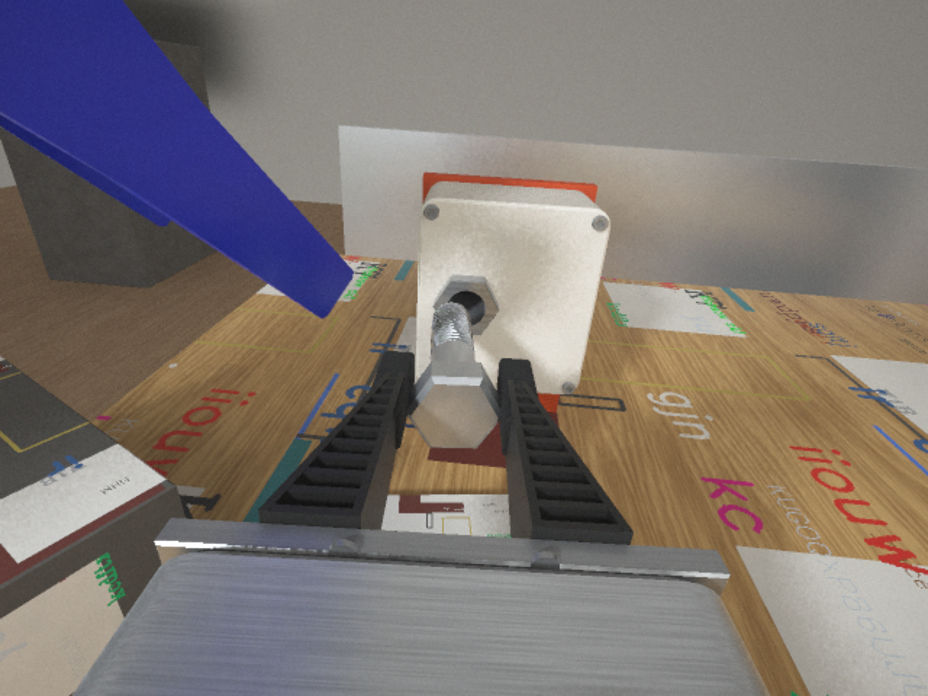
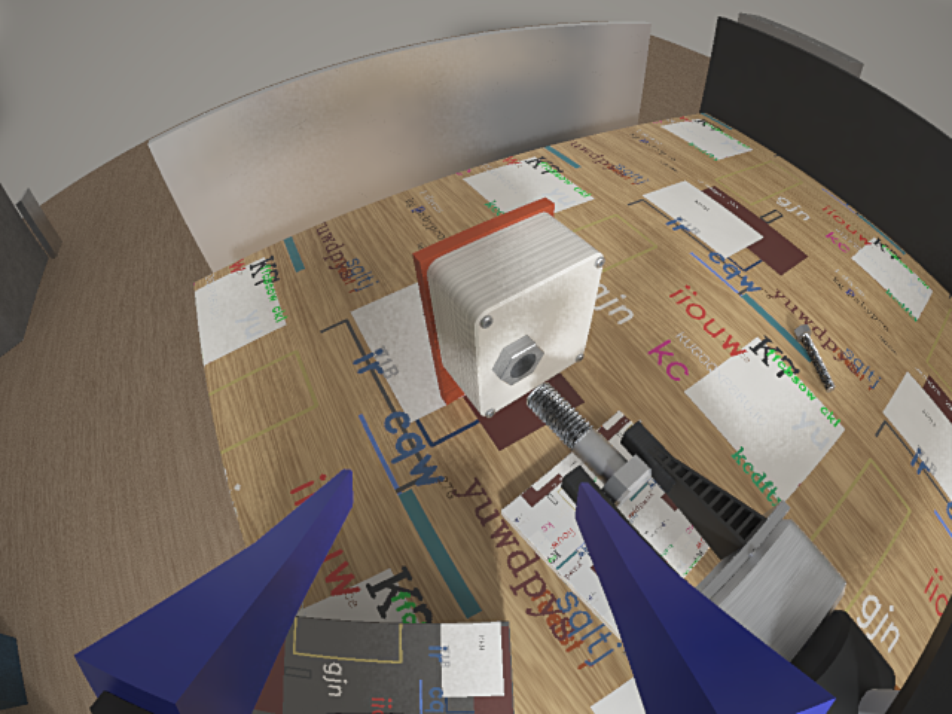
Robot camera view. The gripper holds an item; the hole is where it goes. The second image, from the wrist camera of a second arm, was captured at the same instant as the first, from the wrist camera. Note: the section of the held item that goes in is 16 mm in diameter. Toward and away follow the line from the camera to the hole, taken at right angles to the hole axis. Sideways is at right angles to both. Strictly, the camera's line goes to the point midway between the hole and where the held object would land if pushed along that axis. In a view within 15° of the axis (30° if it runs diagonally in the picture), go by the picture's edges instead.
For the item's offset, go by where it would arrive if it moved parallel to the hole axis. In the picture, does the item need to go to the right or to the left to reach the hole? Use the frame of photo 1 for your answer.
It needs to go to the right.
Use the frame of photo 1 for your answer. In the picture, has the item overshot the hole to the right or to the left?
It has overshot to the left.
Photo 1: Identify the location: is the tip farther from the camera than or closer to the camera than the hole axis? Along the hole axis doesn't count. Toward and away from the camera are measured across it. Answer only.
Closer
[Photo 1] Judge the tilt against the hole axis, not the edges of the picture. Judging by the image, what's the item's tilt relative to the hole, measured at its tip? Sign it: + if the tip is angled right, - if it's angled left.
-3°
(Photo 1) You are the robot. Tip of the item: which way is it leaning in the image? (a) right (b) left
b
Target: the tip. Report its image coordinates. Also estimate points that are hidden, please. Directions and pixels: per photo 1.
(451, 319)
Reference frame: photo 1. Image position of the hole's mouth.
(466, 309)
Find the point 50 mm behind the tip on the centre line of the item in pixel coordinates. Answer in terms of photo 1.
(453, 383)
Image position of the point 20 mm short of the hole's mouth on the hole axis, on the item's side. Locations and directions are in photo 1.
(465, 328)
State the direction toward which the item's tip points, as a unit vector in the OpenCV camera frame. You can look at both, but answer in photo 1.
[-0.04, -0.46, 0.89]
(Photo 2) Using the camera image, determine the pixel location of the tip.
(537, 393)
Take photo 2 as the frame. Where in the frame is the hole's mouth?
(523, 366)
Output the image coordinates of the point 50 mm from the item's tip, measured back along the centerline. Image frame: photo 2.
(606, 463)
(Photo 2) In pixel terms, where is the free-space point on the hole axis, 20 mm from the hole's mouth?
(546, 391)
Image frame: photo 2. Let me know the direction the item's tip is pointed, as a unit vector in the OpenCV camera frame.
[-0.60, -0.62, 0.51]
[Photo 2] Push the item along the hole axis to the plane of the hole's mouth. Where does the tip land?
(514, 367)
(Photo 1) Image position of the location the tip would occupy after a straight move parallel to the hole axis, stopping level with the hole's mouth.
(453, 301)
